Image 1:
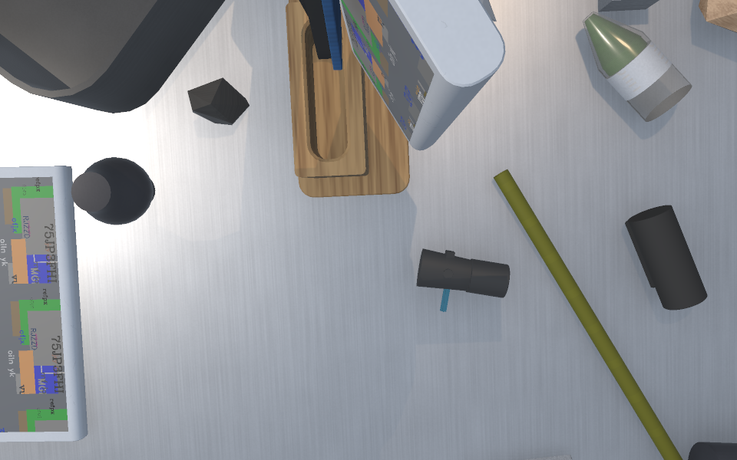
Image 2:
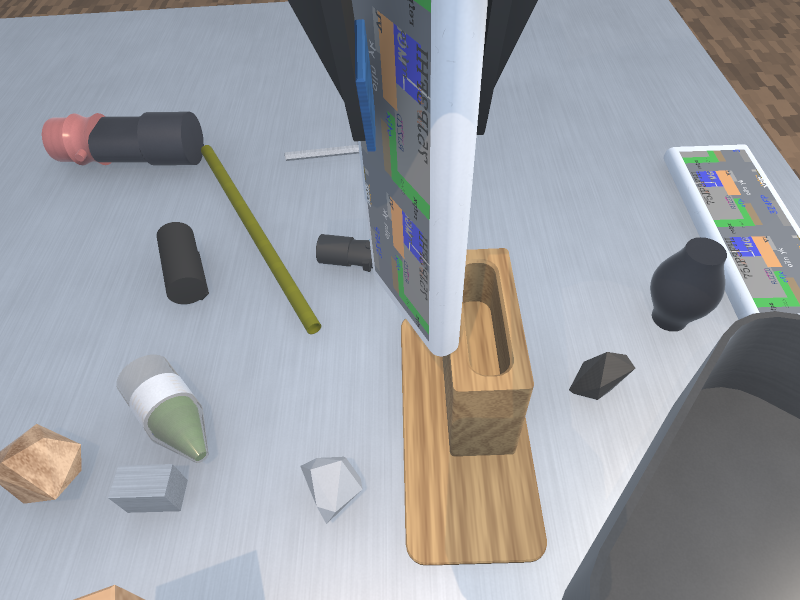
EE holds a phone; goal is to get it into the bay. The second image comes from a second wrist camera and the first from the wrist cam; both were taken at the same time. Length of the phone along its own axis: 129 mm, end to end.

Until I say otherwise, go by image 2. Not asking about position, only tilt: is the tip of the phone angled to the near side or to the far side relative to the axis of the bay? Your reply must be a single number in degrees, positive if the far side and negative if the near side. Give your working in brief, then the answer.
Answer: Tip at x=413, y=306
50 mm back along its center line: x=410, y=204
If it were straight, that would be at x=408, y=201
The difference has a component of 2.4 px to the near side
At about 2.3 px/mm, that's 2.4 / 2.3 = 1.0 mm
Its back end leans asin(1.0 / 50) = 1° that way, so its tip points to the far side
Final answer: 1
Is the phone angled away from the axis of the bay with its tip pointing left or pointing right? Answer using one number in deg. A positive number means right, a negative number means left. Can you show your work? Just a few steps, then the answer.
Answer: Tip at x=413, y=306
50 mm back along its center line: x=410, y=204
If it were straight, that would be at x=408, y=201
The difference has a component of 2.2 px right
At about 3.4 px/mm, that's 2.2 / 3.4 = 0.6 mm
Its back end leans asin(0.6 / 50) = 1° that way, so its tip points left
Final answer: -1
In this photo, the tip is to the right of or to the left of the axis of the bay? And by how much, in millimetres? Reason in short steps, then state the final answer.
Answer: Tip at x=413, y=306, bay at x=483, y=312
Gap along the axis ≈ 2.6 mm
Pushed straight in, it lands at x=414, y=310
Its miss has a component of 69.5 px left
Scale that way ≈ 2.74 px/mm
Offset = 69.5 / 2.74 = 25.4 mm
Final answer: Left, 25.4 mm
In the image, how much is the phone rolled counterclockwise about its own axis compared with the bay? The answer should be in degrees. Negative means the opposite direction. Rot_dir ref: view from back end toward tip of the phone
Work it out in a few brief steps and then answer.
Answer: Across its tip, its midline runs from x=401, y=312 to x=426, y=300
Matched to the bay, that would run from x=399, y=306 to x=428, y=305
So it's rolled about 30° counterclockwise
Final answer: 30
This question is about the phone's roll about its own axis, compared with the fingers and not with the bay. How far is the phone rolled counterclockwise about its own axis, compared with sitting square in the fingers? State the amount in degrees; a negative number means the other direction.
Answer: 30
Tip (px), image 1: x=394, y=91
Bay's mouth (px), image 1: x=325, y=89
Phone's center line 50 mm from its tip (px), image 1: x=395, y=60
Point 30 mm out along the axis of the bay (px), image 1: x=317, y=74
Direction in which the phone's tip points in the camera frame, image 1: [0.04, -0.06, 1.00]
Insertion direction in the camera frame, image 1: [0.02, -0.08, 1.00]
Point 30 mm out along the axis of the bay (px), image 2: x=489, y=256
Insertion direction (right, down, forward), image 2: [0.05, 0.62, 0.78]
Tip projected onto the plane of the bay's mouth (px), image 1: x=394, y=92
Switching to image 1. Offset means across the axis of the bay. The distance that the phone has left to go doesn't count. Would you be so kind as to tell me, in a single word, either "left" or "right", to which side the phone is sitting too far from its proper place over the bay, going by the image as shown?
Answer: right
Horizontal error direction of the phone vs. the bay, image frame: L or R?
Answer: R
